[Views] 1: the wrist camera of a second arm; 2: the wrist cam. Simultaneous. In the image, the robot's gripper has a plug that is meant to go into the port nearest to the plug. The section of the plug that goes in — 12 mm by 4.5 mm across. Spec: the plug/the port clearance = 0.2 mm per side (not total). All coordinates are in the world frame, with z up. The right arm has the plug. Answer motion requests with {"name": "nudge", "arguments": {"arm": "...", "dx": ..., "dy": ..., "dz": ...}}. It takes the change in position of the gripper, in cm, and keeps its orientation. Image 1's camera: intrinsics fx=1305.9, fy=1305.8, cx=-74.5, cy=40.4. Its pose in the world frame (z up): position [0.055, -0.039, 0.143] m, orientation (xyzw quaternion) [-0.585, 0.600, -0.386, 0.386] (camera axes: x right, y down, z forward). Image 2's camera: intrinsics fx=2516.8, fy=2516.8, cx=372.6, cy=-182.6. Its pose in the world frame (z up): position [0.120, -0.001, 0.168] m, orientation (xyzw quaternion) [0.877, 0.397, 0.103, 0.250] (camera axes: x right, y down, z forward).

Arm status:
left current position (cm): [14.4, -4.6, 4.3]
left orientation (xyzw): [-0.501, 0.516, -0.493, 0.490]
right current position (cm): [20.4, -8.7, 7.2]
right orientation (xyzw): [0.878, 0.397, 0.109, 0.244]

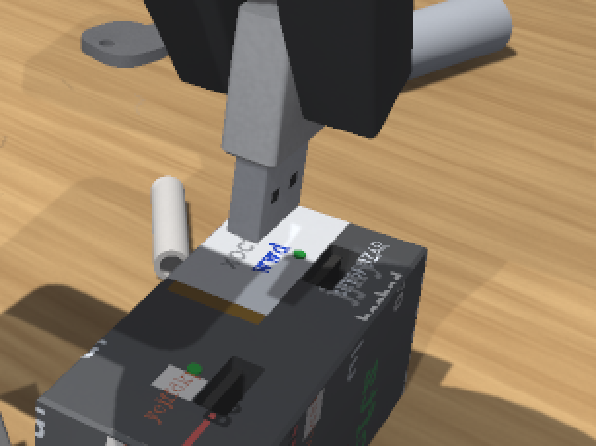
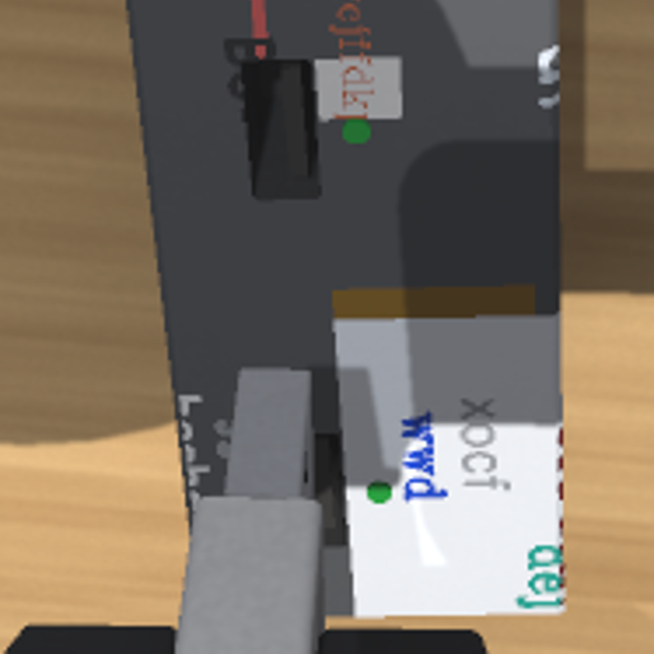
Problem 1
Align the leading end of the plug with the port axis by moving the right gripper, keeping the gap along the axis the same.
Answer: {"name": "nudge", "arguments": {"arm": "right", "dx": -0.5, "dy": 0.4, "dz": 0.0}}
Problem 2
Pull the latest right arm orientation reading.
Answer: [0.878, 0.397, 0.109, 0.244]
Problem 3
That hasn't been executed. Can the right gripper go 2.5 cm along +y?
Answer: {"name": "nudge", "arguments": {"arm": "right", "dx": 0.0, "dy": 2.5, "dz": 0.0}}
